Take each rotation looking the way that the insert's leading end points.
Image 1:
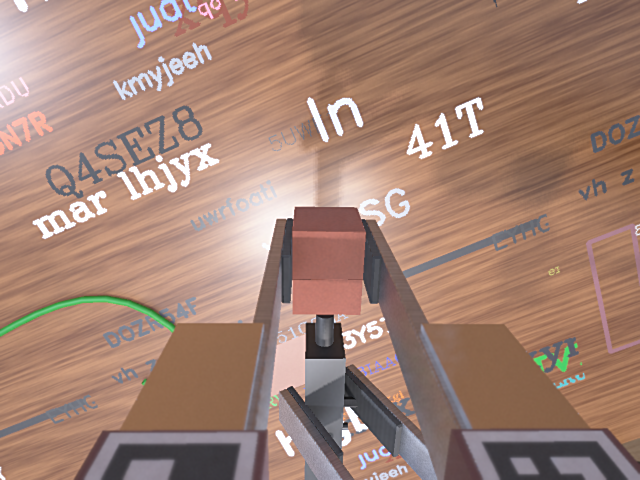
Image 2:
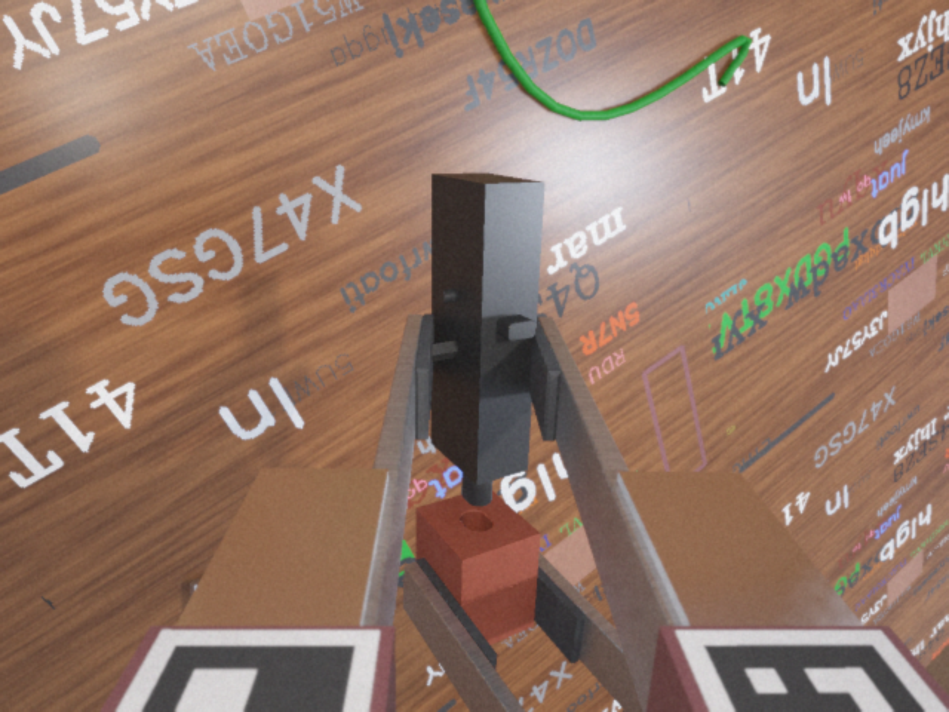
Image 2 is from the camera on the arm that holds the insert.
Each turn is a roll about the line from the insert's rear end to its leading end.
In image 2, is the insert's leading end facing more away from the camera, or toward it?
Away
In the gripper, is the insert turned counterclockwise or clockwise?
Counterclockwise
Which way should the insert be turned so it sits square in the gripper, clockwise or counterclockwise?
Clockwise
